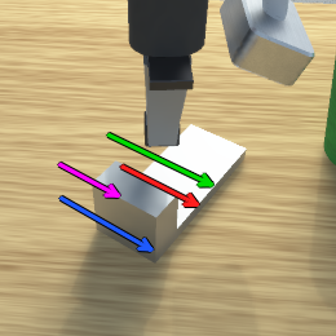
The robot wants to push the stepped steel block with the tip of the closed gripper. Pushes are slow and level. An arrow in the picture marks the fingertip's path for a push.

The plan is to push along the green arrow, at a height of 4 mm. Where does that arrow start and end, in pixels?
From (108, 135) to (211, 184)

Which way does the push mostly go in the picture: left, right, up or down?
right

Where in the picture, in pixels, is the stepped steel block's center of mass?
(160, 194)

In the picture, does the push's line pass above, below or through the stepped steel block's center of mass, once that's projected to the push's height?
Above it

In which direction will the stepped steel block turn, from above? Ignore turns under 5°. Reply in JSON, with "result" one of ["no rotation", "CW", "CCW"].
{"result": "CW"}
